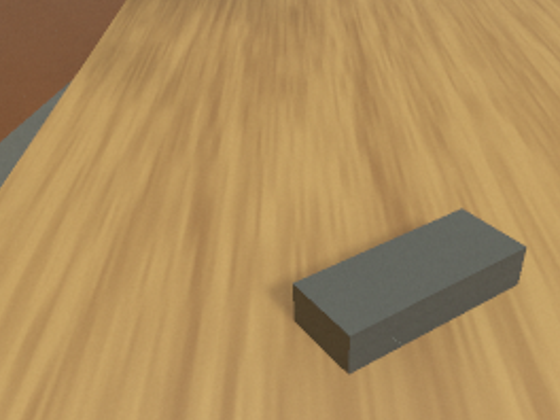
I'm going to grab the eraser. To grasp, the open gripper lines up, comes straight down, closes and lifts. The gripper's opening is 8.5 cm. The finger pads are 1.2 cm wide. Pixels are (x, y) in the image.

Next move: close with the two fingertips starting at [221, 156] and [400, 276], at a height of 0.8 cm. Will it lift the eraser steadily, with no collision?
No.
